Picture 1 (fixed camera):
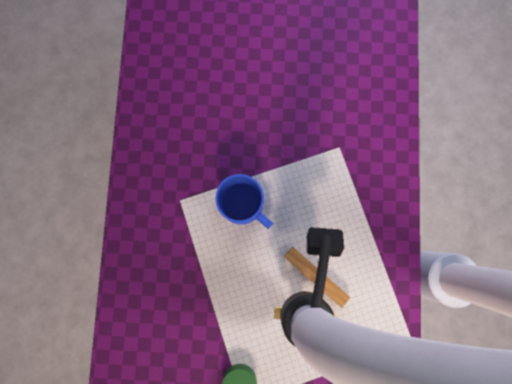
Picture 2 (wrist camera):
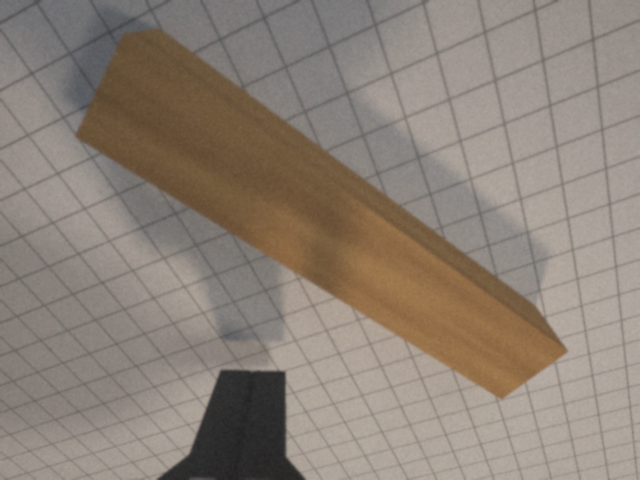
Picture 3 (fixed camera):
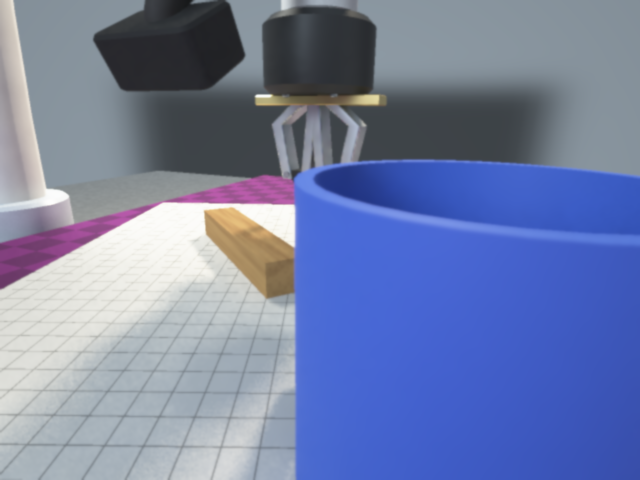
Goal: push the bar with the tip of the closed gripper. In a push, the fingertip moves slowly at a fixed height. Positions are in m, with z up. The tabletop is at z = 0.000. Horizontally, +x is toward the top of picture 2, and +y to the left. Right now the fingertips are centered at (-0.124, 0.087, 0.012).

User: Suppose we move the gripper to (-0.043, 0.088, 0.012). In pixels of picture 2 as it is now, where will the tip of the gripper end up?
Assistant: (219, 111)

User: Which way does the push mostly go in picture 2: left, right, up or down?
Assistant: up

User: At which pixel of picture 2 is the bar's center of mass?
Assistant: (353, 239)

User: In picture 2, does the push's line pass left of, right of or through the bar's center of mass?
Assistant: Left of it

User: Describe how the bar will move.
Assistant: It slides, and turns clockwise by about 25° (seen from above).

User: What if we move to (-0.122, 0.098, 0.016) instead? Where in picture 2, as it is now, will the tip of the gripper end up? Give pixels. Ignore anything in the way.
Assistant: (212, 387)

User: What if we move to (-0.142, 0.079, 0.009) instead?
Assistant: (280, 414)

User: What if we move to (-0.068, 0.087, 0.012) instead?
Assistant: (235, 217)
